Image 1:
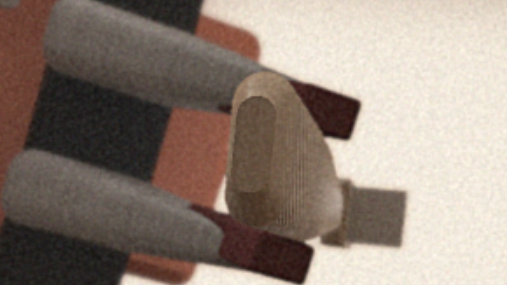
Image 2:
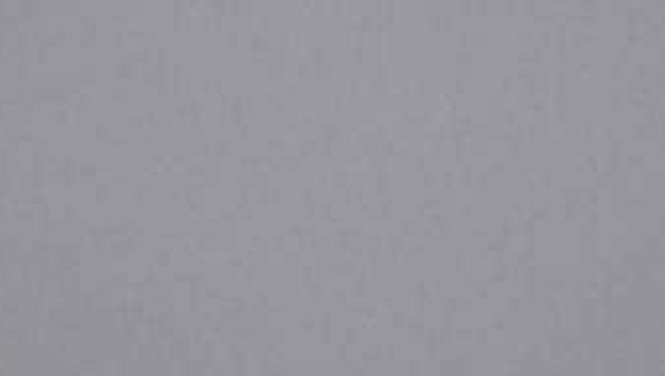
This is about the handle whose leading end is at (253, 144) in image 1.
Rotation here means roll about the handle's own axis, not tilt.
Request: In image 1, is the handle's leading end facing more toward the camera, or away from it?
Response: Toward

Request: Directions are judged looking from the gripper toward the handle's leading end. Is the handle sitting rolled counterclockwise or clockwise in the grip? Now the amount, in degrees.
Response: Clockwise, 12°

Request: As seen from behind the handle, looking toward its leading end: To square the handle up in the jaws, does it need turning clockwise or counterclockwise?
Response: Counterclockwise

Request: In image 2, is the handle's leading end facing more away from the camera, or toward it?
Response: Away

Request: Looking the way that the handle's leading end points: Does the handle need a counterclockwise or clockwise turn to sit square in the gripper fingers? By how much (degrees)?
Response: Counterclockwise, 12°

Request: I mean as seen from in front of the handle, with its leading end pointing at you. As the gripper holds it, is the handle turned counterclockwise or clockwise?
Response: Counterclockwise
